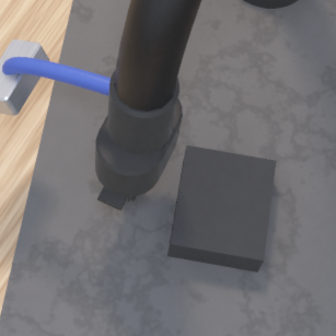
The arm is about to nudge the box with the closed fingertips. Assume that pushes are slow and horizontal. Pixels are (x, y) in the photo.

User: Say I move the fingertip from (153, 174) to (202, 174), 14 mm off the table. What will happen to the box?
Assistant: It slides, and turns clockwise by about 20° (seen from above).
